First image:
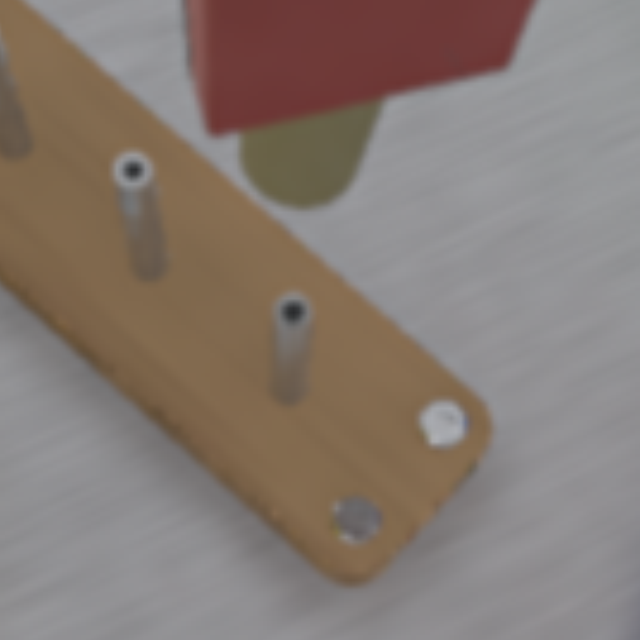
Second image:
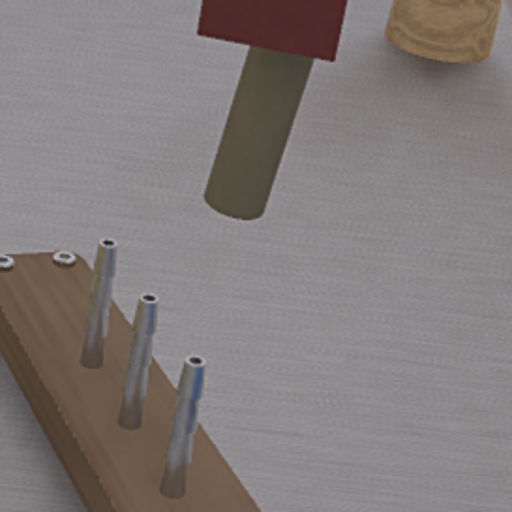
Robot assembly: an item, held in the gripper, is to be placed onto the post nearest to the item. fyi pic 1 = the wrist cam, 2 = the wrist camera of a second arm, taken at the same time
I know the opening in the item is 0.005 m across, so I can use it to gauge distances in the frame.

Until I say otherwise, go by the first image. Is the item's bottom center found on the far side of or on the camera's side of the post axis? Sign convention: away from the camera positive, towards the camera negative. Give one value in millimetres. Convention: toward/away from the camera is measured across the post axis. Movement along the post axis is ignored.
+4.7

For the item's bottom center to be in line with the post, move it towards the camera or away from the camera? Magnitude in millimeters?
Towards, 4.7 mm

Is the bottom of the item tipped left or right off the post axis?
Left

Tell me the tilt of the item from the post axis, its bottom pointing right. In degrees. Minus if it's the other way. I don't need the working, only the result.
-6.3
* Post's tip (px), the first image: (293, 311)
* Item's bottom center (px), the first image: (298, 154)
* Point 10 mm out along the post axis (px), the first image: (294, 277)
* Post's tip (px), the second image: (195, 360)
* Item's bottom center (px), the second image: (233, 205)
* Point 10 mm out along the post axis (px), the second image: (204, 309)
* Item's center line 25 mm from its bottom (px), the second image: (278, 64)
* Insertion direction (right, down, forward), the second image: [-0.14, 0.88, 0.45]
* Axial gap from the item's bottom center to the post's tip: 27.4 mm
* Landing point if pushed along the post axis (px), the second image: (206, 349)
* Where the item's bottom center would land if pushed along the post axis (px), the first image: (293, 265)

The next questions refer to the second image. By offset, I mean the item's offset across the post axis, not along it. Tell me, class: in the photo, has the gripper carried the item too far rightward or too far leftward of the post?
It has carried it too far rightward.

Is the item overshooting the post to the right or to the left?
right
